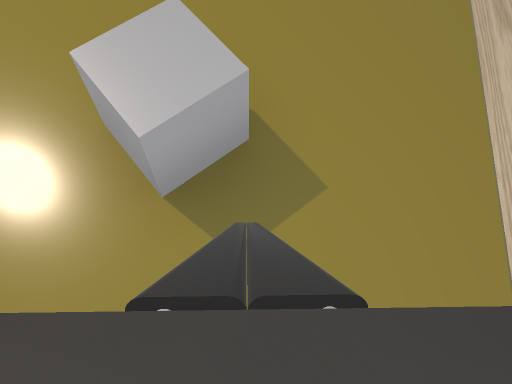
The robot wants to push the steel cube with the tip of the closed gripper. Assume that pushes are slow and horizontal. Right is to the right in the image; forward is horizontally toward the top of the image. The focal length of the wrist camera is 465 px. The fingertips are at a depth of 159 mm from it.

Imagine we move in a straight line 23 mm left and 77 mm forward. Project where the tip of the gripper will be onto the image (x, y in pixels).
[193, 56]

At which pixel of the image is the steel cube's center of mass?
[168, 100]

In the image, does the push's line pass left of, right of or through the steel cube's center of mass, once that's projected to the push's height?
Right of it

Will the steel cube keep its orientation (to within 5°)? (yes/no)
no

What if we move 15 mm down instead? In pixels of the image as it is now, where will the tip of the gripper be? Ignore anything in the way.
[247, 244]

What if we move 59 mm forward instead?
[247, 91]

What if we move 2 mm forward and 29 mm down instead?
[246, 252]

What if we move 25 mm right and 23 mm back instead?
[324, 299]

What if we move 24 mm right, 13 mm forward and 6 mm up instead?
[317, 190]

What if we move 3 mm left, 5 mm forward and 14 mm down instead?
[239, 232]
